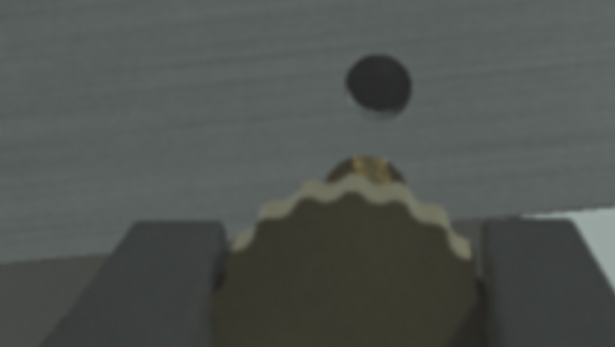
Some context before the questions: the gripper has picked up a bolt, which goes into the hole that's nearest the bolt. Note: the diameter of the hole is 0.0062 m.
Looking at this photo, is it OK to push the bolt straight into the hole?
Yes. It's lined up and straight, so push it straight in.

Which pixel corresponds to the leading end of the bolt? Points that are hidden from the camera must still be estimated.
[365, 197]

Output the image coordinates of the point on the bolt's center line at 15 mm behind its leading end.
[357, 255]

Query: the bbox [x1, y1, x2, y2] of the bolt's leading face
[322, 154, 408, 239]

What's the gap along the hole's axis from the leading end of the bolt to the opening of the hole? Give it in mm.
Hard to tell when looking along the axis: roughly 41 to 59 mm. A look from the side would help.

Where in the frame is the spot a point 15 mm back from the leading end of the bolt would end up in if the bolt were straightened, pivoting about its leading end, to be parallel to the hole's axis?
[358, 254]

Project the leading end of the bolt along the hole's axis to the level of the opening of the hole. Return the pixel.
[377, 87]

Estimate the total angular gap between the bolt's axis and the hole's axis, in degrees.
0
